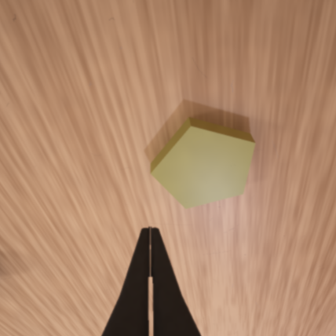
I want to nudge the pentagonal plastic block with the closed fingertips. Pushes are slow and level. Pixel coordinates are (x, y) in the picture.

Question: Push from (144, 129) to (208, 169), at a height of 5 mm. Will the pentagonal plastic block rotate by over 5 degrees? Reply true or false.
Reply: false
